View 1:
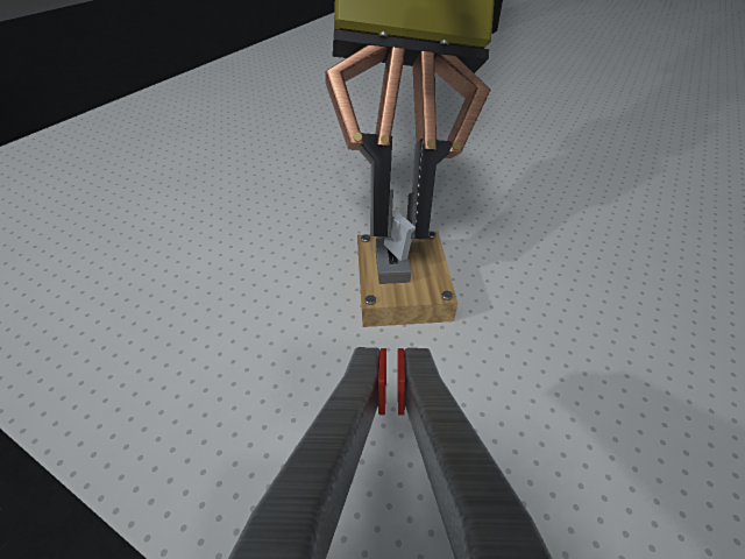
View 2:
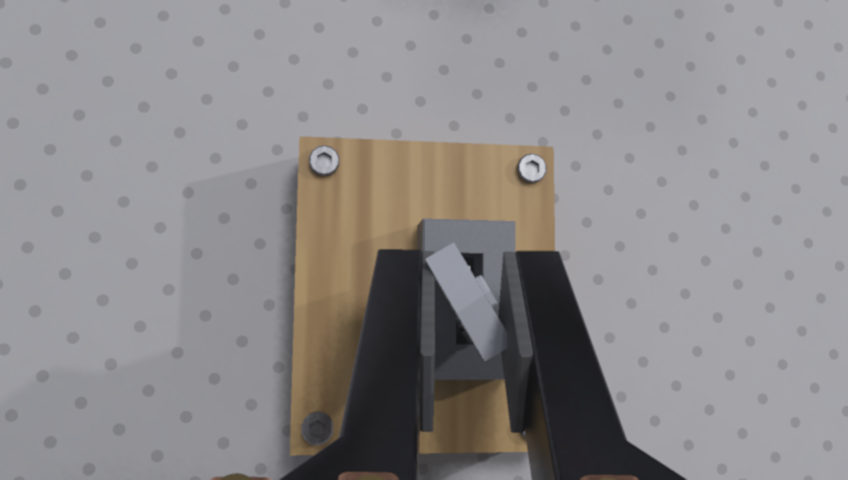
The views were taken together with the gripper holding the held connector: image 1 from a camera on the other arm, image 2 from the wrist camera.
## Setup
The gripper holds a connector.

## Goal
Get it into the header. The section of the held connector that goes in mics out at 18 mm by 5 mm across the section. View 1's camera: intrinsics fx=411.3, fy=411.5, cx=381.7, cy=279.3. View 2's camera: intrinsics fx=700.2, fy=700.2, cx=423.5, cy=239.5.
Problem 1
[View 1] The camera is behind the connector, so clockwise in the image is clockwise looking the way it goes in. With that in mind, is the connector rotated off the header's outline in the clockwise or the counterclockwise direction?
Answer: It's rotated off in the counterclockwise direction.
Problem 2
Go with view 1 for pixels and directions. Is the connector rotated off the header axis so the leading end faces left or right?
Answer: Left
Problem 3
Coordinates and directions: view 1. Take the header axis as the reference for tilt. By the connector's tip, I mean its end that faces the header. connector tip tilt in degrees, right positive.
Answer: -7.2
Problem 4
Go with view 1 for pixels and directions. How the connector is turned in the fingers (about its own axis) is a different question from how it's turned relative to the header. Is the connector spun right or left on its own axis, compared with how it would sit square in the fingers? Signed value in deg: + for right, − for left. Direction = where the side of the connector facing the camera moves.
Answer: 30.8
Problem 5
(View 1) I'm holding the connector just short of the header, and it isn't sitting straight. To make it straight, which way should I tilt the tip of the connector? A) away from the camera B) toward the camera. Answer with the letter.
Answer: A
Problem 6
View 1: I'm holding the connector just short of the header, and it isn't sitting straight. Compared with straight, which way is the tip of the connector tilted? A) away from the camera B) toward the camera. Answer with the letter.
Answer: B
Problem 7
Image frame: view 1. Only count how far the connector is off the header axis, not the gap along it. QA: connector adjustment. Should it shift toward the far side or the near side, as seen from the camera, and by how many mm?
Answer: Near side, 1 mm
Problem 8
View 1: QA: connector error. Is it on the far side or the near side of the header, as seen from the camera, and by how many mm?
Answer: Far side, 1 mm
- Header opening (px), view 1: [392, 253]
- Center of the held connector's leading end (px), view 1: [395, 252]
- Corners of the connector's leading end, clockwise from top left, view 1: [383, 244], [389, 242], [407, 259], [400, 261]
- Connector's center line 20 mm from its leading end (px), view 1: [400, 225]
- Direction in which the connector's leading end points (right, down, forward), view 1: [-0.13, 0.73, 0.67]
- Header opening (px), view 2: [469, 298]
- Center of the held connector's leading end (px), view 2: [462, 300]
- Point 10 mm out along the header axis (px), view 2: [479, 296]
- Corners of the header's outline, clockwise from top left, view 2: [456, 252], [483, 253], [483, 344], [456, 344]
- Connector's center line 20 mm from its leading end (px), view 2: [467, 301]
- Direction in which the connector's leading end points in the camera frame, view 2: [0.01, 0.08, 1.00]
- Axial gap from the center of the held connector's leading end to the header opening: 1 mm
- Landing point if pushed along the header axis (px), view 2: [461, 300]
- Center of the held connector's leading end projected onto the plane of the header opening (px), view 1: [395, 253]
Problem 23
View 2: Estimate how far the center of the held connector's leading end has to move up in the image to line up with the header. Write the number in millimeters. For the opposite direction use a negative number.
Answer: 0
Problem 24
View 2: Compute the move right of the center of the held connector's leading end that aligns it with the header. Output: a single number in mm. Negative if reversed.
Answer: 2
